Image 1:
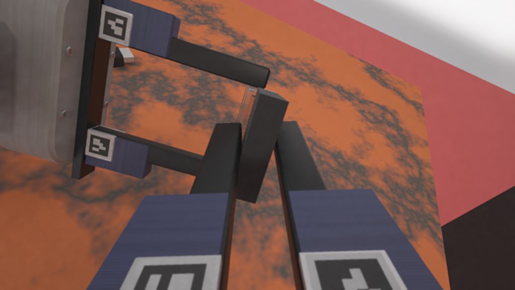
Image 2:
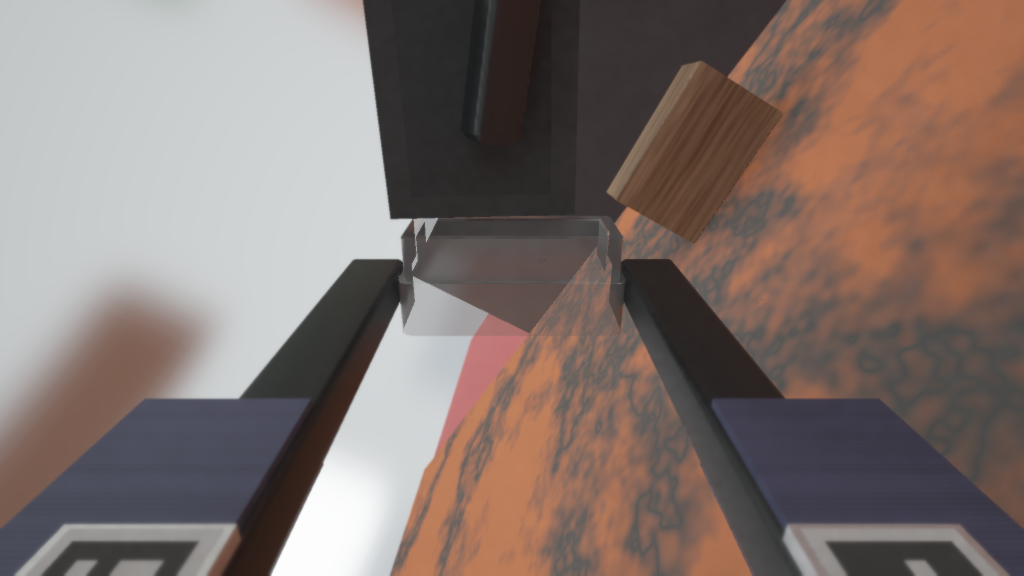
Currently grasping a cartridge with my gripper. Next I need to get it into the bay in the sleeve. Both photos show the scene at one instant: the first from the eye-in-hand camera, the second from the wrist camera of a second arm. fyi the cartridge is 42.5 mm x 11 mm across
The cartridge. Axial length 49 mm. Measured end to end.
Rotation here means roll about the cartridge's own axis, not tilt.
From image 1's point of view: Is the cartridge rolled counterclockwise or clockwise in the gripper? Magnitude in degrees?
18° clockwise

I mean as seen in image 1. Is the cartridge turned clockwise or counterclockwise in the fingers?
Clockwise

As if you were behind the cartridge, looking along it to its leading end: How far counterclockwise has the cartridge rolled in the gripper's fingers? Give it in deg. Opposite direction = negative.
-18
